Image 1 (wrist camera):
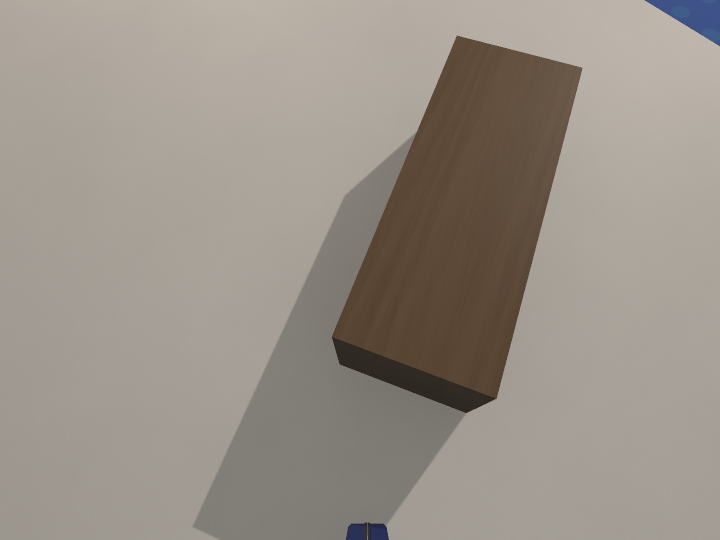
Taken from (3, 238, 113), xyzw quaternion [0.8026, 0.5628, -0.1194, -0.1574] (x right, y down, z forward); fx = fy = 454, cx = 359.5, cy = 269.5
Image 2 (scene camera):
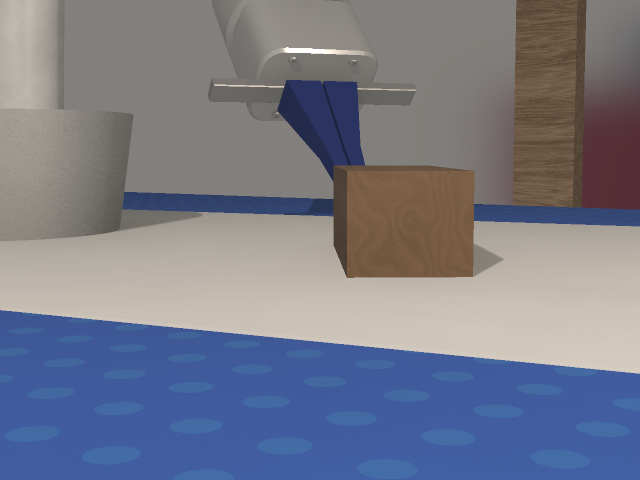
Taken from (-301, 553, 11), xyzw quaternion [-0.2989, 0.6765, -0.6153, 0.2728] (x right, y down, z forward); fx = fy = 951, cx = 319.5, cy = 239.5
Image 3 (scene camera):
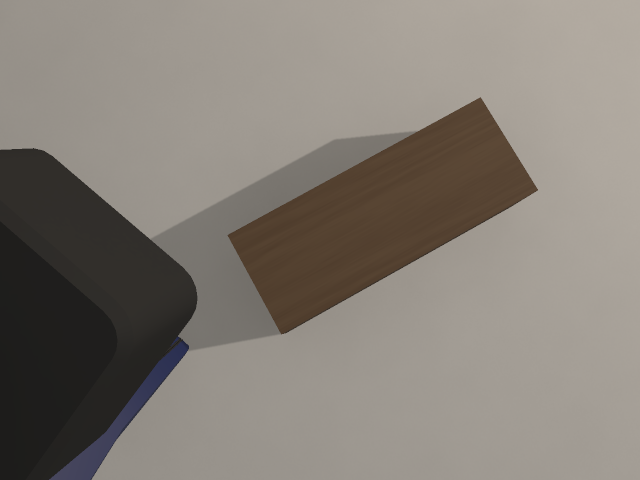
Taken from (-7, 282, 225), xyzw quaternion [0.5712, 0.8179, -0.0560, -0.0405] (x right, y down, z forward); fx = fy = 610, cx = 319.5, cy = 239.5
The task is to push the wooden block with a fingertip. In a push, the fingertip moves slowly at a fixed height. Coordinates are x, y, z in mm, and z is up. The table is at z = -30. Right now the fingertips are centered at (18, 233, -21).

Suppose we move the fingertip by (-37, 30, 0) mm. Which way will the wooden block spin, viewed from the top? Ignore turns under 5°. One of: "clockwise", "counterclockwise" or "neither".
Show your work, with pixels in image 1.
The push goes from (367, 528) to (419, 354).
In image 1, it goes mostly up.
The center of mass is at (461, 215). Projected to the push's height, it's at (456, 227).
The push's line passes through the center of mass.
Pushing up, through the center of mass, slides it with almost no turn.
Answer: neither

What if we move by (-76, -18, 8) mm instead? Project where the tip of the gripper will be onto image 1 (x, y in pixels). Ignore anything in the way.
(224, 281)
